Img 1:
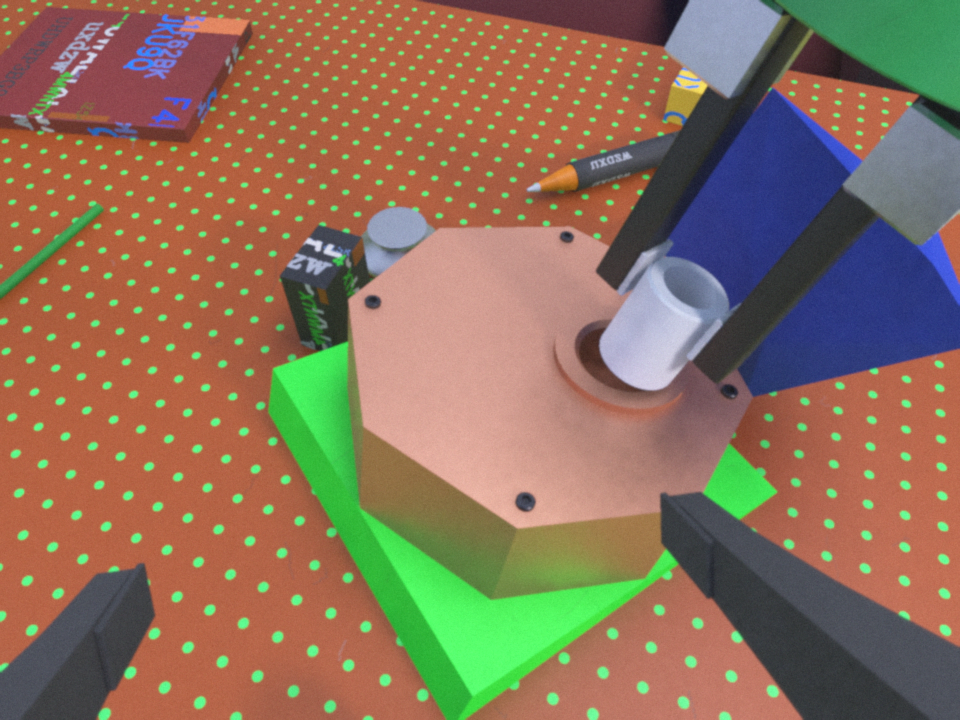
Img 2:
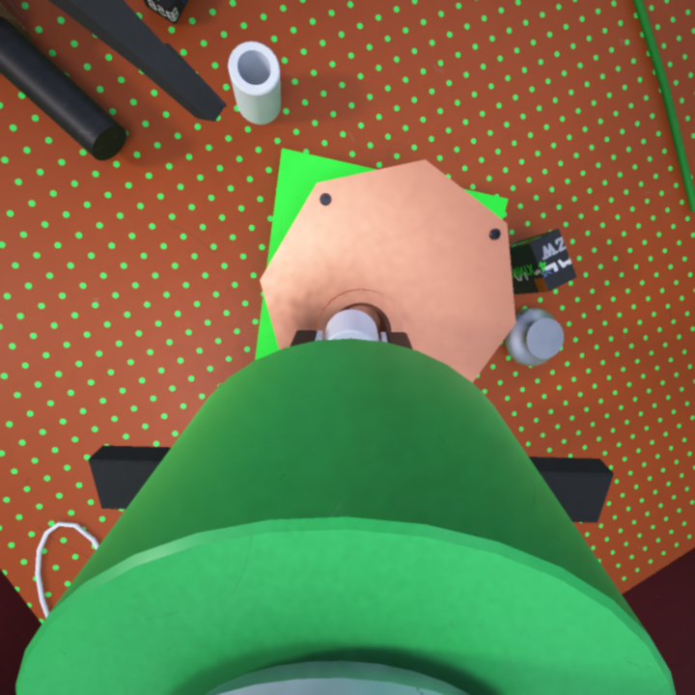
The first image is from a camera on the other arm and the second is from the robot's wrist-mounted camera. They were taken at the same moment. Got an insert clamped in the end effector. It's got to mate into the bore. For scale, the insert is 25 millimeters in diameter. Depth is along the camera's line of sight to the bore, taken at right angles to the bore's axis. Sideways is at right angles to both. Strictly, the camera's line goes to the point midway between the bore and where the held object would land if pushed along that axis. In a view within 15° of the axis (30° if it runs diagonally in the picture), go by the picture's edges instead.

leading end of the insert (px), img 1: (636, 357)
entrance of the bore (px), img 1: (622, 354)
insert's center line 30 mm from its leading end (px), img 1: (687, 290)
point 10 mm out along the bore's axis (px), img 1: (632, 332)
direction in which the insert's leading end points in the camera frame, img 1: [-0.31, 0.62, 0.72]
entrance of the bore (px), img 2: (360, 334)
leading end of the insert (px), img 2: (351, 334)
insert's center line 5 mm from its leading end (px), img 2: (351, 338)
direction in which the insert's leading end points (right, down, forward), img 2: [0.02, -0.36, 0.93]
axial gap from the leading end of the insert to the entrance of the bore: 3 mm
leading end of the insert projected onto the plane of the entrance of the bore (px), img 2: (350, 333)
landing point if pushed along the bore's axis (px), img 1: (633, 364)
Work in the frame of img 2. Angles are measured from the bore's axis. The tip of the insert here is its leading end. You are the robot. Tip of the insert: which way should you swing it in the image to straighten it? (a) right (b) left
b
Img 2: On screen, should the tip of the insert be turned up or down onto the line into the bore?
down
